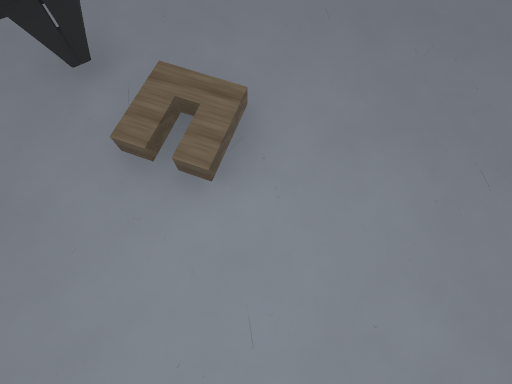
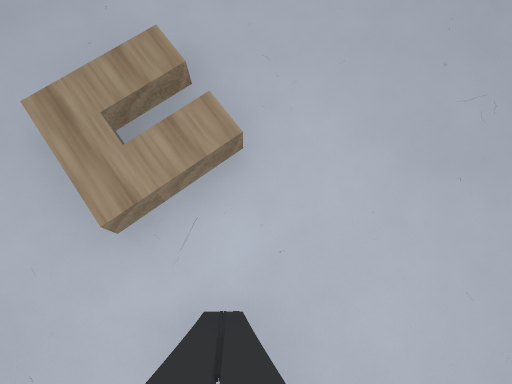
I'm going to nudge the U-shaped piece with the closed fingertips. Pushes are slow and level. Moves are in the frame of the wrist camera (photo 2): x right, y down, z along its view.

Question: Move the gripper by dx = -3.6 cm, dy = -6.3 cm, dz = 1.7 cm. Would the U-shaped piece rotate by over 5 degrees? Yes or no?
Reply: No
